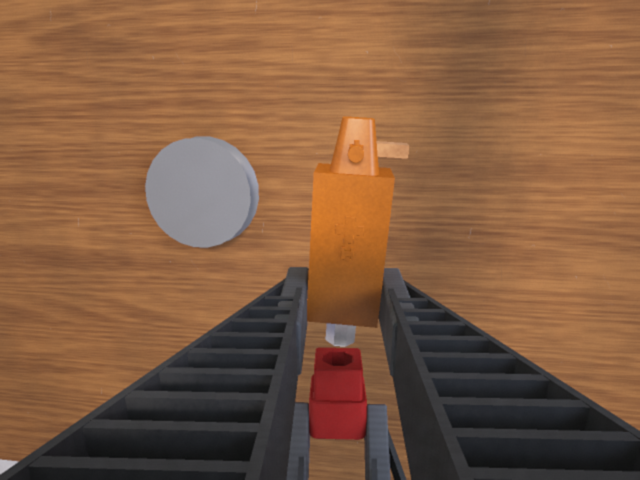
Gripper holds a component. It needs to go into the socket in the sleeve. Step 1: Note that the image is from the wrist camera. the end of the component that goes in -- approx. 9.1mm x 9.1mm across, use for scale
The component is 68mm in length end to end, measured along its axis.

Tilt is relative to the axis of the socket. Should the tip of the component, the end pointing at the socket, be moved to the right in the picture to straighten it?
Yes
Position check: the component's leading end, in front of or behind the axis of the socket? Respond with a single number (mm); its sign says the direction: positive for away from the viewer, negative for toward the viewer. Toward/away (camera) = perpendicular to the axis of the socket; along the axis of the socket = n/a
-4.0
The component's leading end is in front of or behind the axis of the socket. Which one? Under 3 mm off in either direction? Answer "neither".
in front
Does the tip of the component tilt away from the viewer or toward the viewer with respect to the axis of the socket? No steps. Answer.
away
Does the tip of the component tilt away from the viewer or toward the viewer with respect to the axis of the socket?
away
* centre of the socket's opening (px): [338, 358]
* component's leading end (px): [340, 338]
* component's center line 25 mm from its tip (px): [346, 266]
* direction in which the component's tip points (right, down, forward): [-0.06, 0.94, 0.34]
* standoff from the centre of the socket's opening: 9.0 mm
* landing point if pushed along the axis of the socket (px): [339, 364]
